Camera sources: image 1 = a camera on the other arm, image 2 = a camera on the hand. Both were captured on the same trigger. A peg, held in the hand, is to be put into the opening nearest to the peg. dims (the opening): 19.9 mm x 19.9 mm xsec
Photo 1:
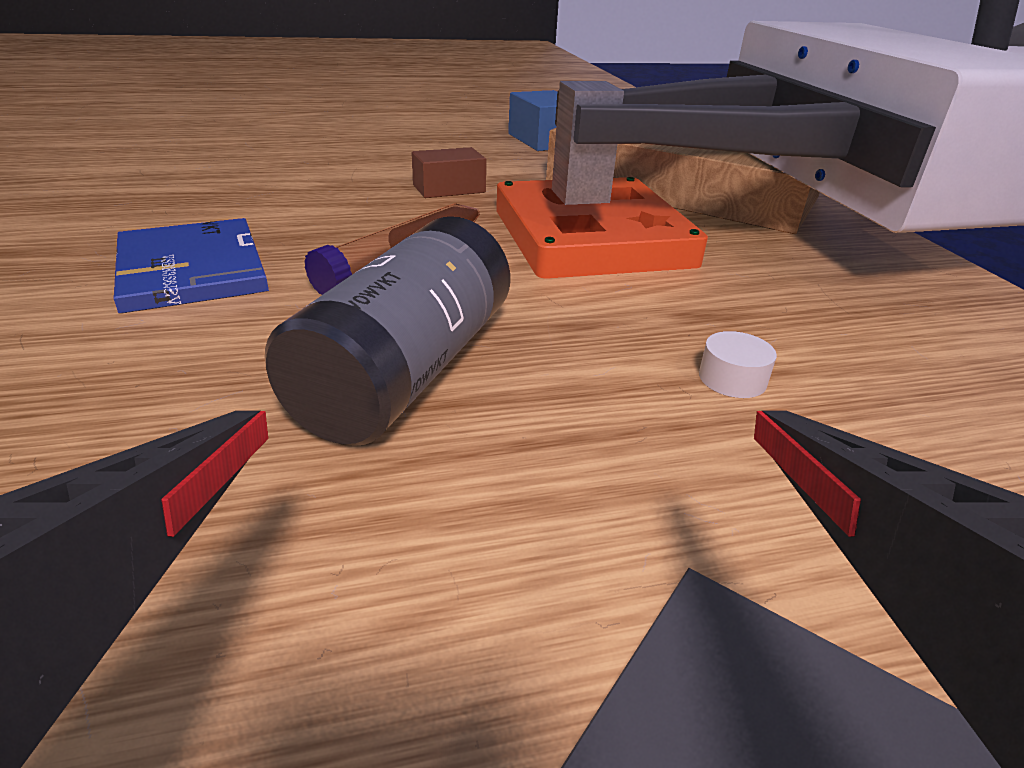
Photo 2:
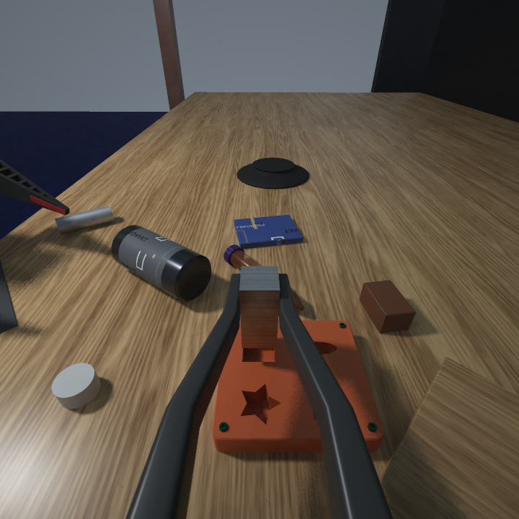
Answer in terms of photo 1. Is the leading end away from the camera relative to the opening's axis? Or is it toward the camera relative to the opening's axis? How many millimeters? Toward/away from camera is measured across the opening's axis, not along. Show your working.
Photo 1: leading end at (580, 196), opening at (577, 223)
Photo 2: leading end at (259, 334), opening at (259, 347)
Let g be the gap along the axis, d the offset away from photo 1's camera, and s the offset to the right in photo 1
s ≈ 0.0 mm
In photo 1 it looks 11.6 mm out along the axis: 0.94 g + 0.35 d = 11.6
In photo 2 it looks 0.0 mm across the axis (right is positive): 0.94 d - 0.35 s = 0.0
Solving: g = 12.3 mm, d = 0.0 mm
Final answer: 0.0 mm
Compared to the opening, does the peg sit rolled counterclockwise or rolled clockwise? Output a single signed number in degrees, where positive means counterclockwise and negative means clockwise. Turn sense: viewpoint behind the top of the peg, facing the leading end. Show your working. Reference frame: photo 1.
Across its leading end, its midline runs from (558, 196) to (601, 195)
Matched to the opening, that would run from (558, 196) to (601, 195)
So it's rolled about 0°
Final answer: 0
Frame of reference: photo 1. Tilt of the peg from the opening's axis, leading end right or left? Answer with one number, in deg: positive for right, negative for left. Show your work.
Leading end at (580, 196)
30 mm back along its center line: (587, 122)
If it were straight, that would be at (587, 122)
The difference has a component of 0.1 px left
At about 2.49 px/mm, that's 0.1 / 2.49 = 0.0 mm
Its top leans asin(0.0 / 30) = 0° that way
Final answer: 0
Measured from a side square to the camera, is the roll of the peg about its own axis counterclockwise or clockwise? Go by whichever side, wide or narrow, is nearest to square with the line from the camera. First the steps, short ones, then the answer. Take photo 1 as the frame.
Across its leading end, its midline runs from (558, 196) to (601, 195)
Square to the camera, that would run from (557, 194) to (603, 197)
So it's rolled about 20° counterclockwise
Final answer: Counterclockwise
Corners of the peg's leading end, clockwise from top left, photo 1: (551, 189), (594, 187), (609, 202), (565, 204)
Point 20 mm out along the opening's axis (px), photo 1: (581, 178)
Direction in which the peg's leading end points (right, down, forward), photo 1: [-0.04, 0.83, 0.56]
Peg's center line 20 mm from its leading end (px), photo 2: (259, 310)
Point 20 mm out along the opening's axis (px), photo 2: (259, 325)
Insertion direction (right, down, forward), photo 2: [0.00, 0.81, 0.59]
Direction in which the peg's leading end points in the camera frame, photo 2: [-0.01, 0.81, 0.59]
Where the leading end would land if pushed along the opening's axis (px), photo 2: (259, 347)
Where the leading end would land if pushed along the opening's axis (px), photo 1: (577, 223)
